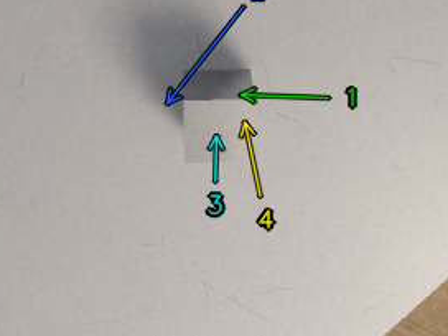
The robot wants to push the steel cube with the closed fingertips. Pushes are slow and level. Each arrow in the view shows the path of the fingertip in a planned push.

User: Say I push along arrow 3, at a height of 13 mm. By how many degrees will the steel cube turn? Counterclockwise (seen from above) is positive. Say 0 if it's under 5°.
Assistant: 0
